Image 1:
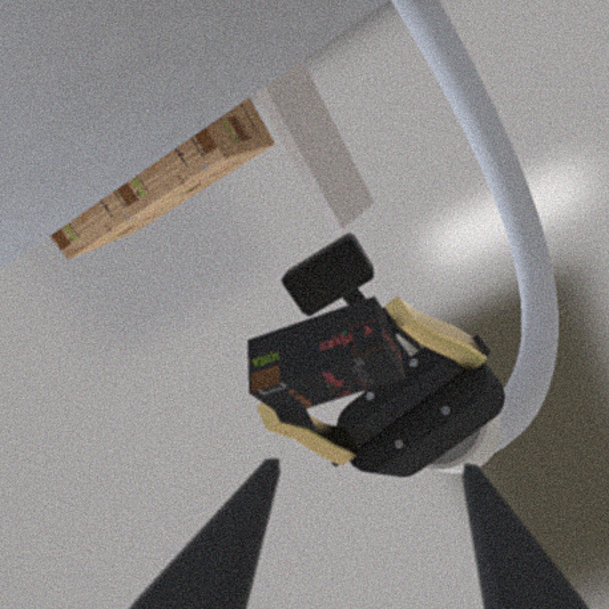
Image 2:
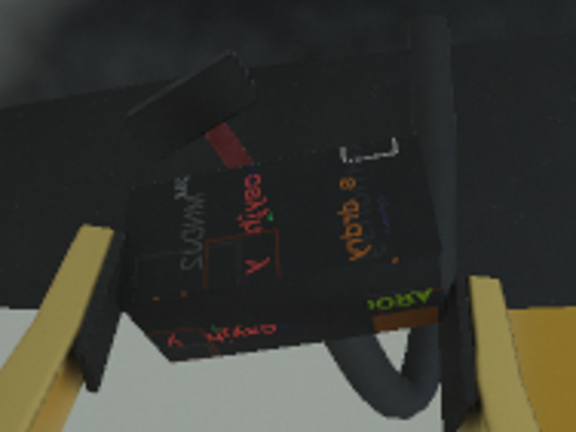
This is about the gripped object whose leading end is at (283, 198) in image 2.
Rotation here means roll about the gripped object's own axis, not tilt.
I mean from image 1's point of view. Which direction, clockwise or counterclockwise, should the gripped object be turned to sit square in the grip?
counterclockwise
